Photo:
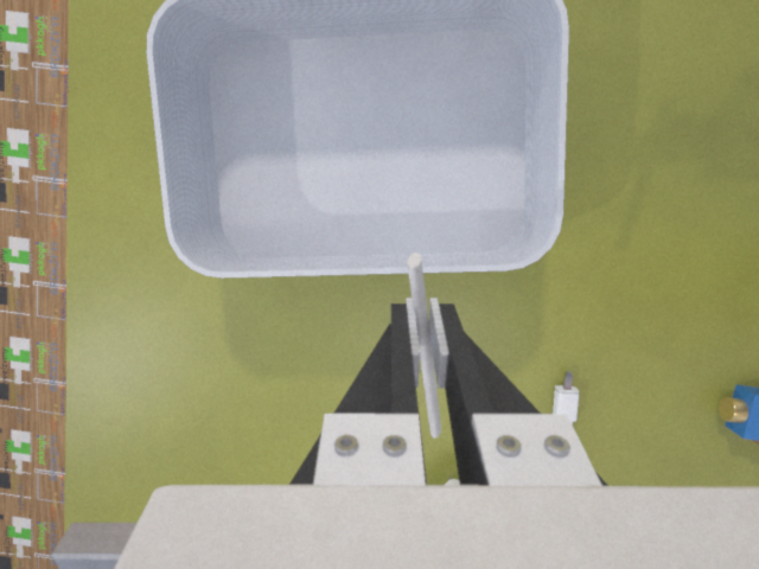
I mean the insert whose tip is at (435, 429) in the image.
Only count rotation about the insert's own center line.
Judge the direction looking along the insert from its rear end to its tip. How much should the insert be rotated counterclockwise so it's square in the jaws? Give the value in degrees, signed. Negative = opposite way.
8
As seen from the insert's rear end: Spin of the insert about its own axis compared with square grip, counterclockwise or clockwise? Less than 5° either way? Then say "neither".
Clockwise
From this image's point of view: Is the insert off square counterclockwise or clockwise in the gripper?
Clockwise
